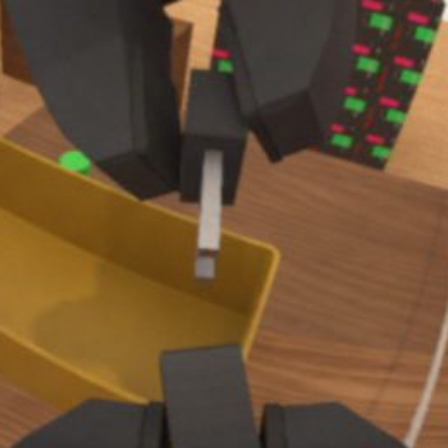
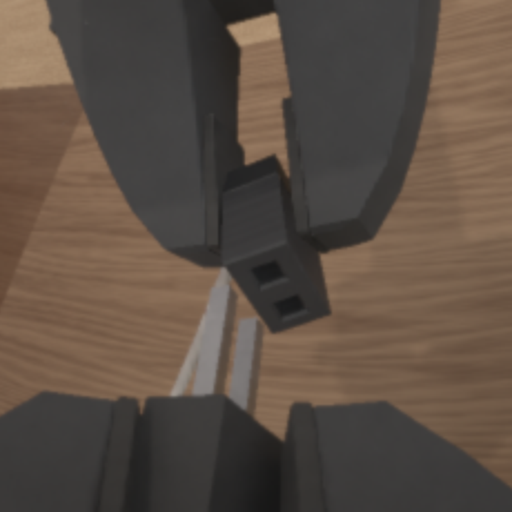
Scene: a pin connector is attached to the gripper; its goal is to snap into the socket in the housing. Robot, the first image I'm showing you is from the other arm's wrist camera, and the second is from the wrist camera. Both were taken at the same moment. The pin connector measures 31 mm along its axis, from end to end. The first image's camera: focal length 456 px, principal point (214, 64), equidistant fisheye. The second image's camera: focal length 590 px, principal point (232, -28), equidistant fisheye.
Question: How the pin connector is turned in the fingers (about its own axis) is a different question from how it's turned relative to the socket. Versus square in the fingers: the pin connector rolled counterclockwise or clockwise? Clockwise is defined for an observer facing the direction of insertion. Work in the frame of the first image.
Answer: Counterclockwise
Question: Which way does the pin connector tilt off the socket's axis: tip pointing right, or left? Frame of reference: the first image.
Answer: Left
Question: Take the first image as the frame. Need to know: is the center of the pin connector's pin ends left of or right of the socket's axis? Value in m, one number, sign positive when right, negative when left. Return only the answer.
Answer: 0.003
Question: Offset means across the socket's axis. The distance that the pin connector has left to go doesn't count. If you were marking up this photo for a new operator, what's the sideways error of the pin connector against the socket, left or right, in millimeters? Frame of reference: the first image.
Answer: Right, 3 mm
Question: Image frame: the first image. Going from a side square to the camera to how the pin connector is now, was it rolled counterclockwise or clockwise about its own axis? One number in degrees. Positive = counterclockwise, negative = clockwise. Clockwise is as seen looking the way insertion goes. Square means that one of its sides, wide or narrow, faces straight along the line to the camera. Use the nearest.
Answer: 3
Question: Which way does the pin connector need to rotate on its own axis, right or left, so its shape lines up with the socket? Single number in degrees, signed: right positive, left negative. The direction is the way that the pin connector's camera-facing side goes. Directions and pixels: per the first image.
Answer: 1
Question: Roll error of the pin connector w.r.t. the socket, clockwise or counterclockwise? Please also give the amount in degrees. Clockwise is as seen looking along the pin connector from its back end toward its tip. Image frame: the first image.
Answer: 1° clockwise
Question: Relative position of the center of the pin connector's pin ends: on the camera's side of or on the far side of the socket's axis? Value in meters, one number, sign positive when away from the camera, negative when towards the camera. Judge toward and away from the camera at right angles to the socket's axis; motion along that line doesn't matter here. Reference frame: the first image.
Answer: -0.009
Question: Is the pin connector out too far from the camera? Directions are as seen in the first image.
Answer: No
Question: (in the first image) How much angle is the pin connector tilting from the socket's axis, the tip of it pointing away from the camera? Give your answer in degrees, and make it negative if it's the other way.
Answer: -9
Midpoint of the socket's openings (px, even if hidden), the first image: (194, 356)
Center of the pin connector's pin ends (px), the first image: (205, 267)
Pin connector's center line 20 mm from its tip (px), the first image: (211, 153)
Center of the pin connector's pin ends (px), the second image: (238, 307)
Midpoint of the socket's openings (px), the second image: (279, 292)
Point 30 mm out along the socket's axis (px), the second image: (296, 470)
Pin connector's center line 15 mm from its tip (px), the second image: (223, 416)
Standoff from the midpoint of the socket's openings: 0.010 m
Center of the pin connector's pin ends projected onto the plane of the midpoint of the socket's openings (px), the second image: (237, 255)
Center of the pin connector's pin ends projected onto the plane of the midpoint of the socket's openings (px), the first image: (218, 343)
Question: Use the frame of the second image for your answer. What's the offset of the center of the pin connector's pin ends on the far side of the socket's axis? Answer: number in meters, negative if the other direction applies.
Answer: -0.008
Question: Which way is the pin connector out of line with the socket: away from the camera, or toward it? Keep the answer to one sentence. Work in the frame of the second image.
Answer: It is out of line toward the camera.
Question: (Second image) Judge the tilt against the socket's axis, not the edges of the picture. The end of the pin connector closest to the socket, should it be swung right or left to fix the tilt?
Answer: It should be swung left.
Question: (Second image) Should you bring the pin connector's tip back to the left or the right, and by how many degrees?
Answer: The left, 8°
